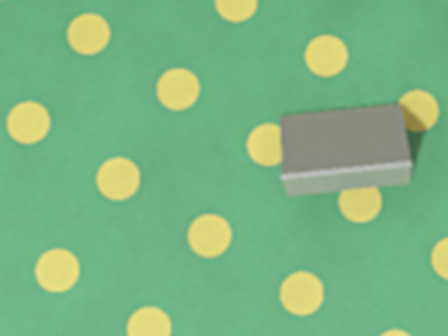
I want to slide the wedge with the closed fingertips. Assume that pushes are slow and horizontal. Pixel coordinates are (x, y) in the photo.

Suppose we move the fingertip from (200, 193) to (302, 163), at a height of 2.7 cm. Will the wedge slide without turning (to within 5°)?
Yes
